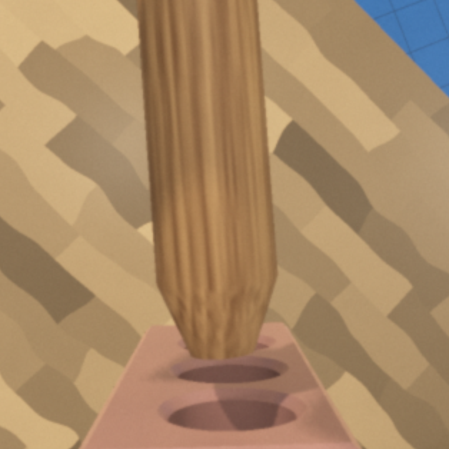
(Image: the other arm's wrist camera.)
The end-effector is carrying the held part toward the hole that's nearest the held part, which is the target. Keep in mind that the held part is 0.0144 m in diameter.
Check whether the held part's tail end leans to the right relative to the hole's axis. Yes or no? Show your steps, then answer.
Tip at [222, 352]
30 mm back along its center line: [204, 98]
If it were straight, that would be at [218, 97]
The difference has a component of 14.4 px to the left
At about 8.44 px/mm, that's 14.4 / 8.44 = 1.7 mm
Its tail end leans asin(1.7 / 30) = 3° that way, so its tip points to the right
Final answer: No
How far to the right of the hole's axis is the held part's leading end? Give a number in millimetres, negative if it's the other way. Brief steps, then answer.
Tip at [222, 352], hole at [232, 407]
Gap along the axis ≈ 5.9 mm
Pushed straight in, it lands at [223, 403]
Its miss has a component of 8.7 px to the left
Scale that way ≈ 8.63 px/mm
Offset = 8.7 / 8.63 = 1.0 mm
Final answer: -1.0
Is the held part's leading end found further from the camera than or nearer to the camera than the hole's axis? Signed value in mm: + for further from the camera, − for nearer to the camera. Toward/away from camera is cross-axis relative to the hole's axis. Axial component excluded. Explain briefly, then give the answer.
Tip at [222, 352], hole at [232, 407]
Gap along the axis ≈ 5.9 mm
Pushed straight in, it lands at [223, 403]
Its miss has a component of 4.2 px further from the camera
Scale that way ≈ 2.47 px/mm
Offset = 4.2 / 2.47 = 1.7 mm
Final answer: 1.7
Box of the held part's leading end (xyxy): [190, 345, 254, 359]
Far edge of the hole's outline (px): [231, 390]
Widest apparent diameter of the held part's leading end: 64 px
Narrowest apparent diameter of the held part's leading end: 13 px
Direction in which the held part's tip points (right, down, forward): [0.07, 1.00, -0.03]
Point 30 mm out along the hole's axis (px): [228, 146]
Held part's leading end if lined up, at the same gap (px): [231, 355]
